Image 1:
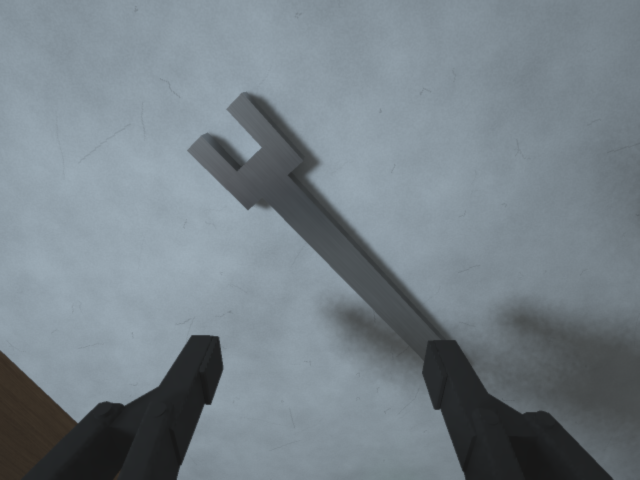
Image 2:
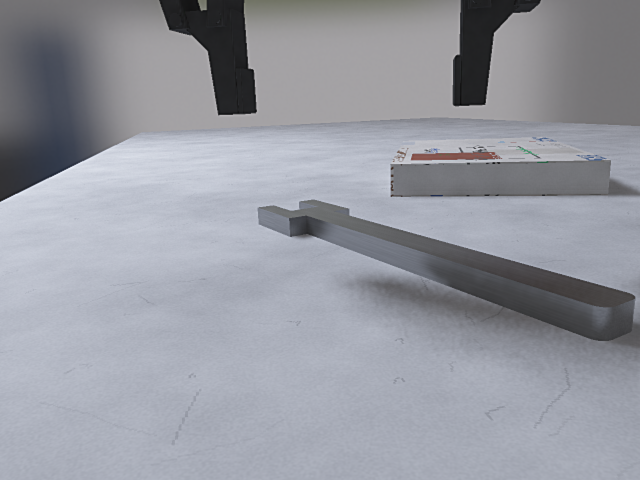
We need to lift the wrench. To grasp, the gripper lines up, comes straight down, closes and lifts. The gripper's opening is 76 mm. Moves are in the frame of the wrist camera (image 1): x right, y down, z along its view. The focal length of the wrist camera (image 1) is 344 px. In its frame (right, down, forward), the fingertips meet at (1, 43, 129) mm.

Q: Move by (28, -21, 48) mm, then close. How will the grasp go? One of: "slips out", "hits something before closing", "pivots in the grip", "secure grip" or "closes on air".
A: secure grip

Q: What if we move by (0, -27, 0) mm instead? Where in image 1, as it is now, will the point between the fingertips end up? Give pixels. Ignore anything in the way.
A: (322, 281)

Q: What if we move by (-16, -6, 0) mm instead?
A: (280, 338)

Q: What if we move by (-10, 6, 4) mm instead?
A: (297, 365)

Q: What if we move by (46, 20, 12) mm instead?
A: (434, 394)

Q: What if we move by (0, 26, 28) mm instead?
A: (322, 391)

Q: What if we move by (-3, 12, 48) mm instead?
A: (315, 346)

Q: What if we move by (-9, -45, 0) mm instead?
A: (298, 234)

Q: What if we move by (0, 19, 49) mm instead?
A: (322, 358)
